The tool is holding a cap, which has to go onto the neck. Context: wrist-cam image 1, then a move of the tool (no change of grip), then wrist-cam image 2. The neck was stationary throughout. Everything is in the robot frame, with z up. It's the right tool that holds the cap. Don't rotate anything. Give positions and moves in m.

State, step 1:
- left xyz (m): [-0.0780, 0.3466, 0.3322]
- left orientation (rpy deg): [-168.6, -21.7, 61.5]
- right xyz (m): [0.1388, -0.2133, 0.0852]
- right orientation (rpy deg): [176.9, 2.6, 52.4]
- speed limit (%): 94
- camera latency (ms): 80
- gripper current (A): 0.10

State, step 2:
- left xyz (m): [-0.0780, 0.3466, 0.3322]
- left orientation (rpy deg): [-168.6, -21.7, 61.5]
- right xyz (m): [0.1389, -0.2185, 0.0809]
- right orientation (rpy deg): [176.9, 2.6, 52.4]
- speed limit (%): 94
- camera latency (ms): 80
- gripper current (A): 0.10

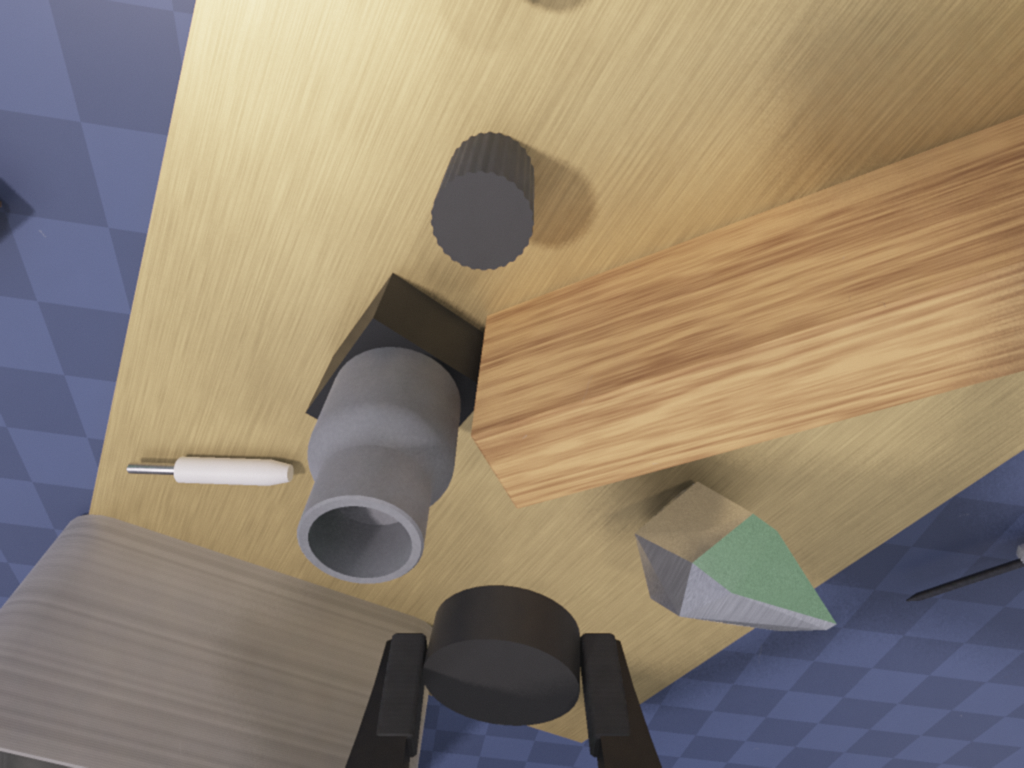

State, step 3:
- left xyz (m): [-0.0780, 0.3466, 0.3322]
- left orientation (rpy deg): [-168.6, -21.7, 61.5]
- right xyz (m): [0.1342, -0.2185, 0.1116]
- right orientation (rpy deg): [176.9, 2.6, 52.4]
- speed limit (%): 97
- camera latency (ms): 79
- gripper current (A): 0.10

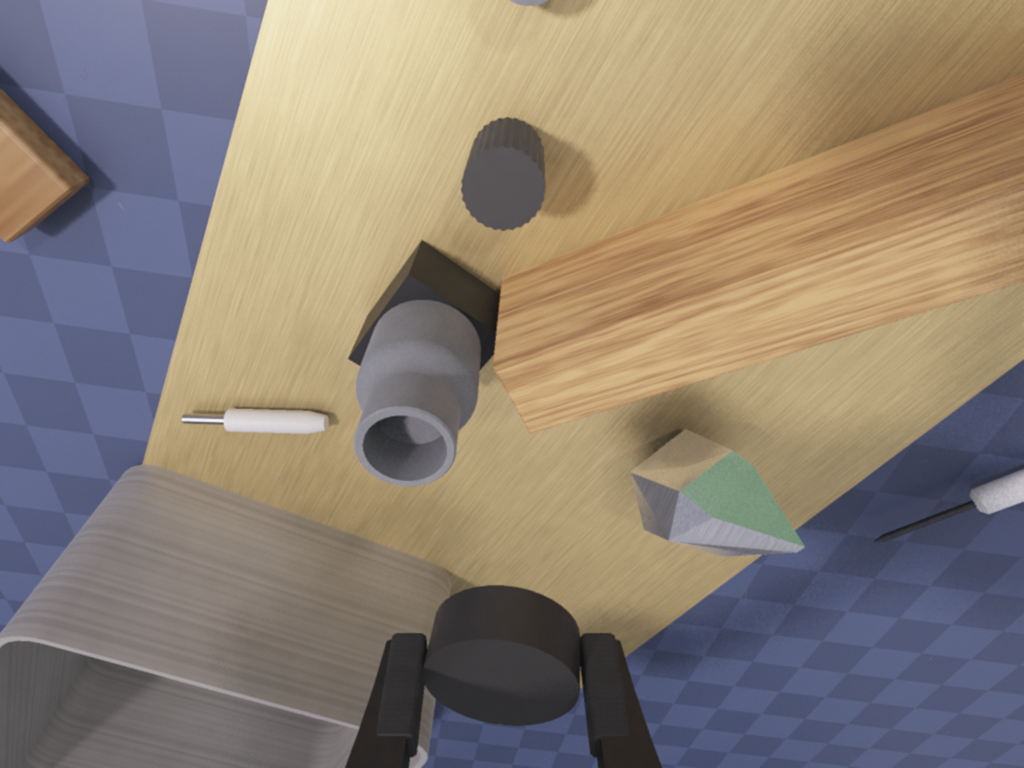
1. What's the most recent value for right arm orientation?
[176.9, 2.6, 52.4]
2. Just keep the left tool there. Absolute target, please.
[-0.0780, 0.3466, 0.3322]
